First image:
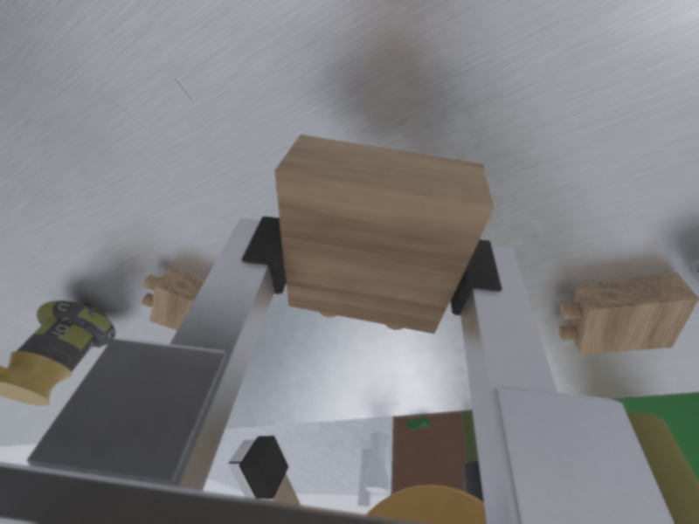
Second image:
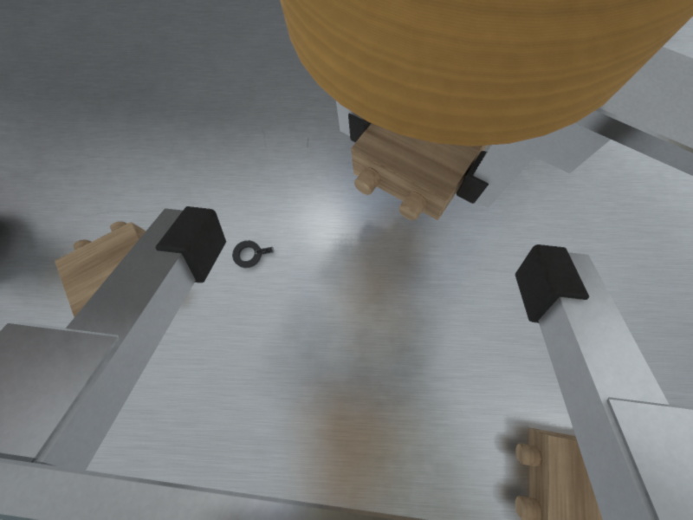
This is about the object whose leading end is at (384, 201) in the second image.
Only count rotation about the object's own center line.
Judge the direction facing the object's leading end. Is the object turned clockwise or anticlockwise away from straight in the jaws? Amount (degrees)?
Anticlockwise, 3 degrees
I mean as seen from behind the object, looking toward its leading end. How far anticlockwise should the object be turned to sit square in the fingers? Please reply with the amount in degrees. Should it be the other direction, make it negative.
3
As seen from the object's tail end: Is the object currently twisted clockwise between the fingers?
Yes
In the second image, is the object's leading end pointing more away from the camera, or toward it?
Toward
